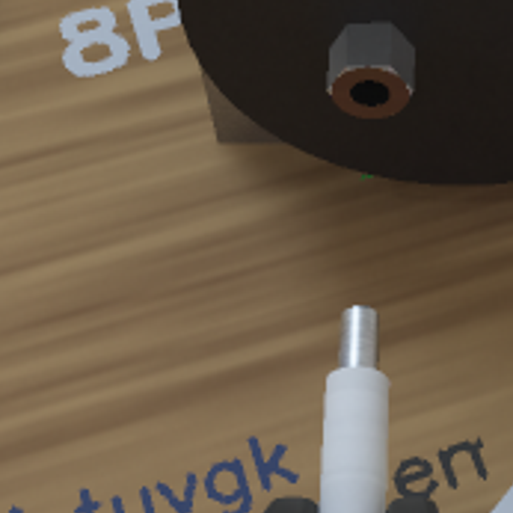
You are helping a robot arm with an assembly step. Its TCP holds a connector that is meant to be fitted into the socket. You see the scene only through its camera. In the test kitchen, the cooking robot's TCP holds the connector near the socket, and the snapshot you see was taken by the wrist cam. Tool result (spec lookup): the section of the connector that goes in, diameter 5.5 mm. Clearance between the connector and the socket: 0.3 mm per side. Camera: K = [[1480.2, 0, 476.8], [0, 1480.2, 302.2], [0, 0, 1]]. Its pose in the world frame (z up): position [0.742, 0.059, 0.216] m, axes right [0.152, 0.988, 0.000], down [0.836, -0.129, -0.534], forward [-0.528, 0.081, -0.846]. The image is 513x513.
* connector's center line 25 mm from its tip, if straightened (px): (352, 476)
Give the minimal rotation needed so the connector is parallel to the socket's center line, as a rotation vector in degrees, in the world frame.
[0, 0, 0]
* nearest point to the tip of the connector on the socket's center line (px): (359, 311)
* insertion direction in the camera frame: [0.00, -0.85, 0.53]
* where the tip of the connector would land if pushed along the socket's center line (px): (371, 94)
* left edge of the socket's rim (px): (350, 92)
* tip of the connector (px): (360, 312)
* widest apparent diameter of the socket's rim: 40 px
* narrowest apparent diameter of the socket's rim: 26 px
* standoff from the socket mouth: 39.2 mm
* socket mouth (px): (370, 93)
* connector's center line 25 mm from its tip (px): (353, 476)
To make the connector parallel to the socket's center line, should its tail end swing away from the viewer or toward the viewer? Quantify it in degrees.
0°
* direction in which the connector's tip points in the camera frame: [-0.01, -0.85, 0.53]
